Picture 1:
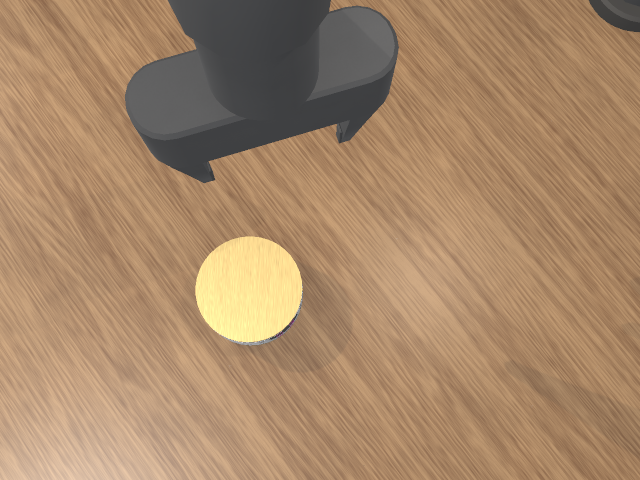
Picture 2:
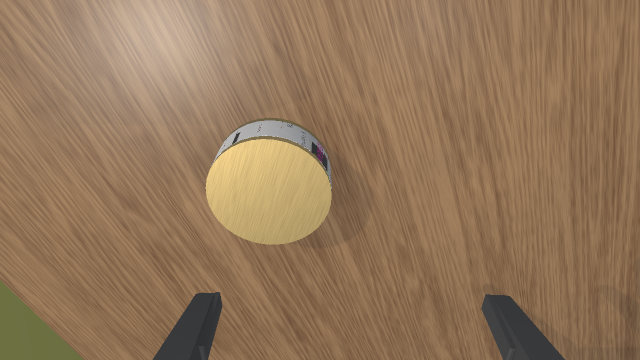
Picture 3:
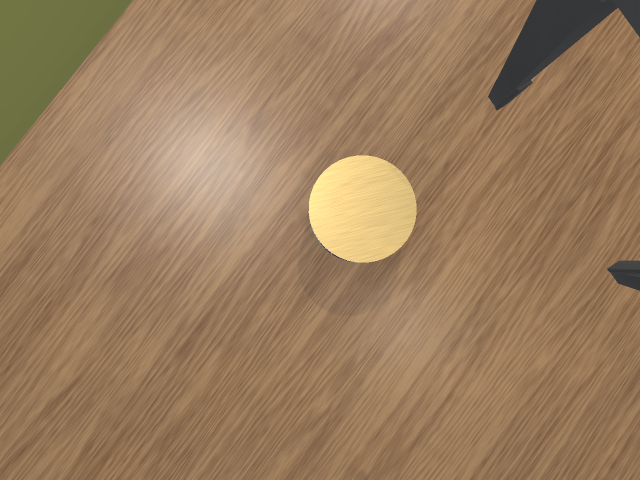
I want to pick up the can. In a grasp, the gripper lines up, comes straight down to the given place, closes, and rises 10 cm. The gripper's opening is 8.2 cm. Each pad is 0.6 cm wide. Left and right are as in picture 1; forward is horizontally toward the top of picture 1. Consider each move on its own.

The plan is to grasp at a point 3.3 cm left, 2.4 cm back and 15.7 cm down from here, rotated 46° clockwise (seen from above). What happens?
A finger hits the can on the way in.

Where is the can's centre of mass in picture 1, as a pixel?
(250, 291)

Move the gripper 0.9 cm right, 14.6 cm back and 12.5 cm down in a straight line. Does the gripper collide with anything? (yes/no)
no

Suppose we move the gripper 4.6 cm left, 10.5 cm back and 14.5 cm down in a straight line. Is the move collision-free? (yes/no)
no

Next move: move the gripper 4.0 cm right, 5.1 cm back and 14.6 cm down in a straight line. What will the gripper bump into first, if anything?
The can
